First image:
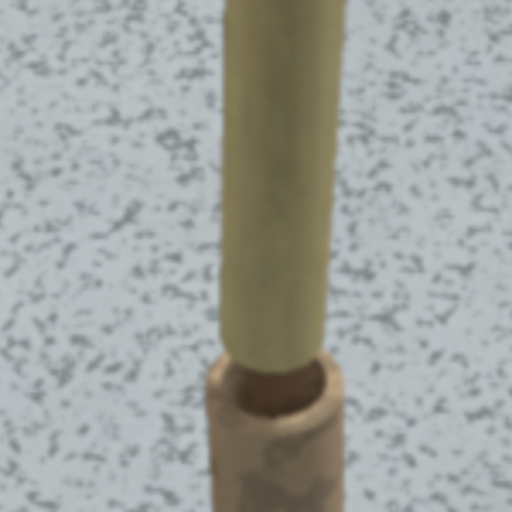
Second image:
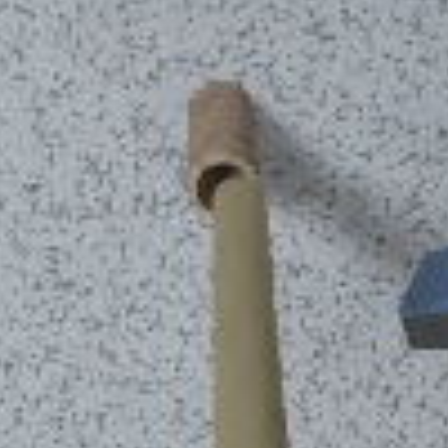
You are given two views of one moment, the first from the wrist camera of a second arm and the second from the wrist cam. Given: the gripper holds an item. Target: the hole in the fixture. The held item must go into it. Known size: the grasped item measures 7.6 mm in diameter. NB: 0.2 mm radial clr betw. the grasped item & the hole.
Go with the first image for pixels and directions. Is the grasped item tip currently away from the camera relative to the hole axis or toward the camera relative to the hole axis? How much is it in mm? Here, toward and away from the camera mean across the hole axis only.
2 mm toward

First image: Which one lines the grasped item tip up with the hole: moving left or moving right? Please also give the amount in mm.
0 mm
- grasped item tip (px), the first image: [271, 333]
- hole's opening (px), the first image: [274, 380]
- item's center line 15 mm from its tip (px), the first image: [278, 171]
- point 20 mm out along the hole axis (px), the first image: [268, 170]
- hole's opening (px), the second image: [223, 188]
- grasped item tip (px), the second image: [239, 202]
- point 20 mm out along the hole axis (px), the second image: [225, 245]
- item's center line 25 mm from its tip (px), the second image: [242, 268]
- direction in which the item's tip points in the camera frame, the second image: [-0.01, -0.45, 0.89]
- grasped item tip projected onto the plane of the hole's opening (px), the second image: [238, 184]
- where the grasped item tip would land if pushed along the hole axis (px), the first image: [273, 401]
